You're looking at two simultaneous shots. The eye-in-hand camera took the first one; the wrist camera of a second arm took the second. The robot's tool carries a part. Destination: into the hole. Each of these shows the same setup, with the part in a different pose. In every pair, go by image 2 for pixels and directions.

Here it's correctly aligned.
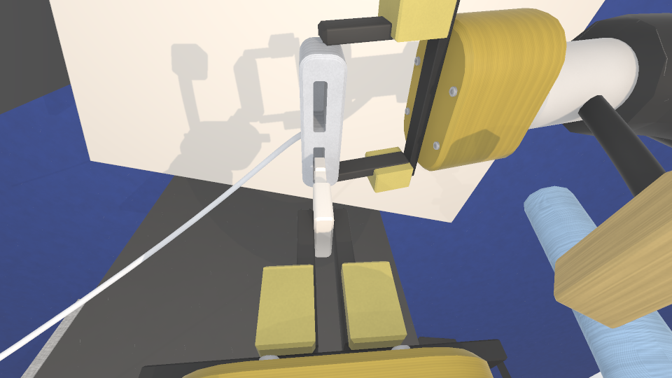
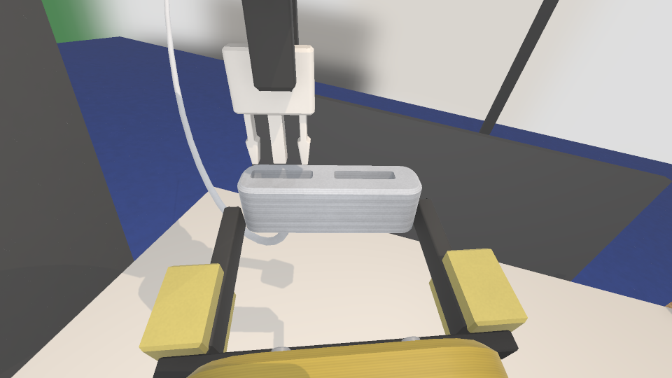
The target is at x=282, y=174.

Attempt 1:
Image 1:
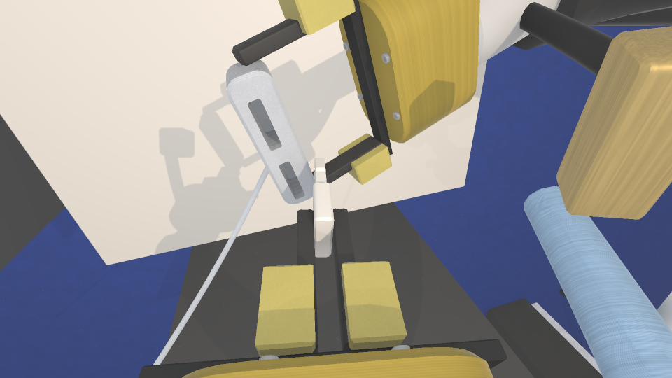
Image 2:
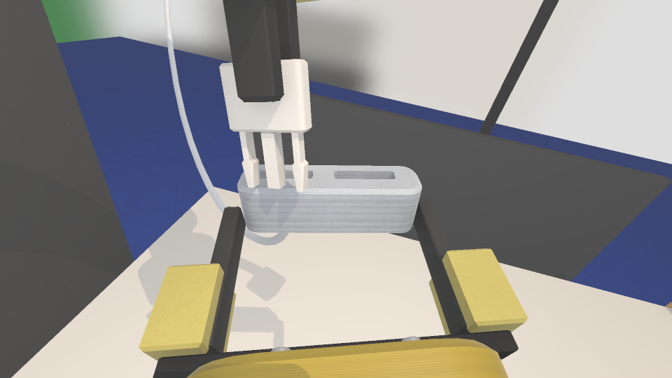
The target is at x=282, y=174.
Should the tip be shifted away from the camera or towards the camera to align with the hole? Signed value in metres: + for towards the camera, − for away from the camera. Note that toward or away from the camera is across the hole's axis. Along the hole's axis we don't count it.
-0.015
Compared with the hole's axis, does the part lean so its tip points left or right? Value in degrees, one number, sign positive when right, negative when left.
0.1
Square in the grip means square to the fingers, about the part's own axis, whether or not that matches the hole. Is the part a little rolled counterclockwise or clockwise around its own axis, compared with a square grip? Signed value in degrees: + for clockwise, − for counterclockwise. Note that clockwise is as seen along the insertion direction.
0.0

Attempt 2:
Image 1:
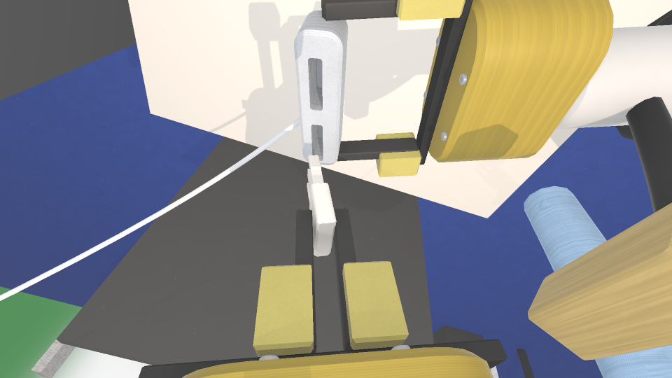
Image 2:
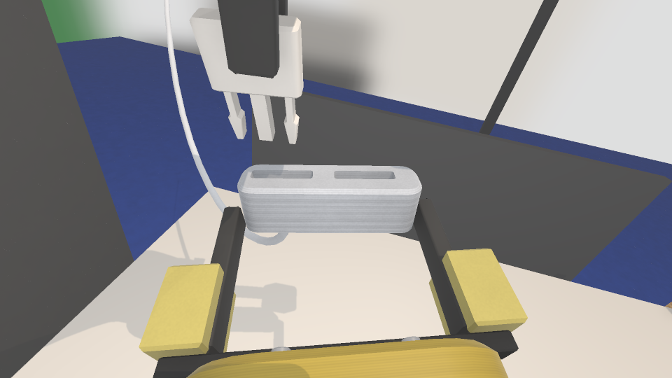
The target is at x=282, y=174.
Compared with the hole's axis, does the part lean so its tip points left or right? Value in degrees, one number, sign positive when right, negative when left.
2.0
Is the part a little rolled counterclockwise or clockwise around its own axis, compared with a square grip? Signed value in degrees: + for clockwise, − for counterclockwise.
2.6

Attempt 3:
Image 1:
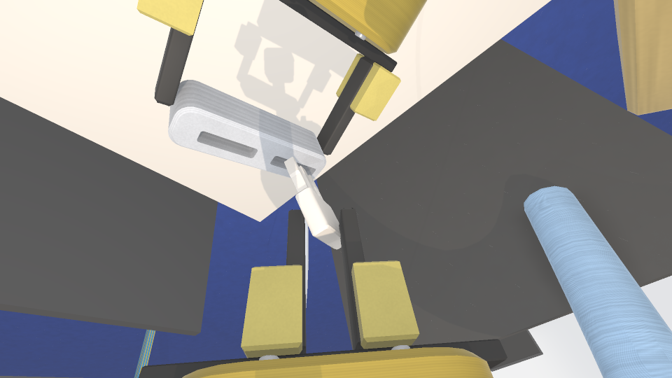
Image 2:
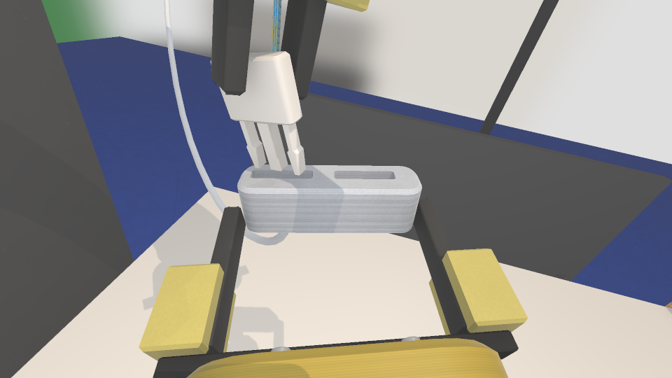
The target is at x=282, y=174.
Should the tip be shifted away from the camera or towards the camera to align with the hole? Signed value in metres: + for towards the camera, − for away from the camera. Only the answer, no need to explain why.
-0.002
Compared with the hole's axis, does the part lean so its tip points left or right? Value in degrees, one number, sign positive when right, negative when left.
8.4
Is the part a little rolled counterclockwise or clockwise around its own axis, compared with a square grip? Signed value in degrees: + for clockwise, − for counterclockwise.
-26.3
